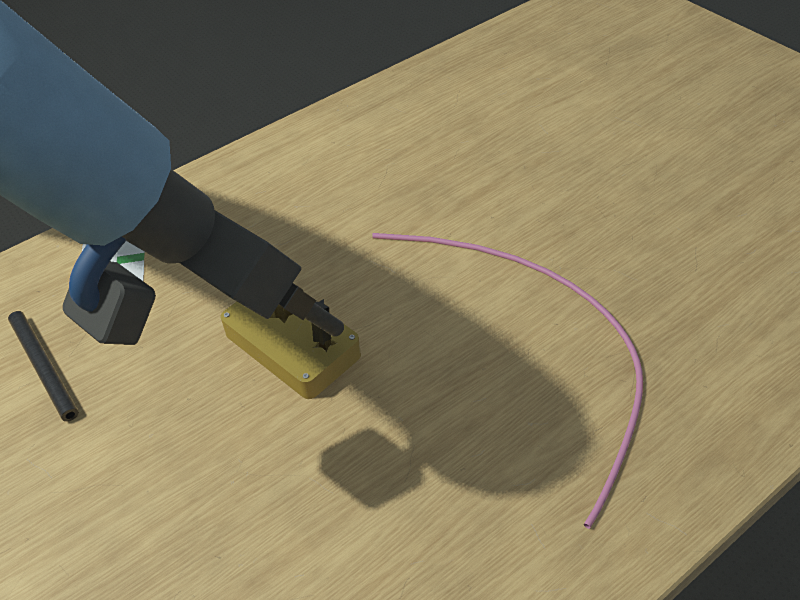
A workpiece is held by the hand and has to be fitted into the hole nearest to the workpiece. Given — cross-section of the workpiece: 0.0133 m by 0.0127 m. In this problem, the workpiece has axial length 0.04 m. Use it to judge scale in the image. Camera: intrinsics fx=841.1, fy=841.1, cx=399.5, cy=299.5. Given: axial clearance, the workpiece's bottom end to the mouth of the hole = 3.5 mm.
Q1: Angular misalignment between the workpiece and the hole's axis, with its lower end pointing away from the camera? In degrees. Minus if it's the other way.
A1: 5
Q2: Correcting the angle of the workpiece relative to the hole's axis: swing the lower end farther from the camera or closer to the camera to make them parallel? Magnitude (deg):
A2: 5° closer
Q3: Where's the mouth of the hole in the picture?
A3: (324, 342)
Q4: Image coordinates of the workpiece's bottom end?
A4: (321, 338)
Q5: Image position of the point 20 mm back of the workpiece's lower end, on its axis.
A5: (320, 322)
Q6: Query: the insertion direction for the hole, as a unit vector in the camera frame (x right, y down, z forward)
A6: [0.04, 0.67, 0.75]
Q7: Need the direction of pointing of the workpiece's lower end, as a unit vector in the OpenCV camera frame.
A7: [-0.03, 0.61, 0.79]
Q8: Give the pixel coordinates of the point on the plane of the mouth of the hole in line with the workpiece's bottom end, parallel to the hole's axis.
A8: (322, 341)
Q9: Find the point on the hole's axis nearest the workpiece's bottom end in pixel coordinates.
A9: (324, 339)
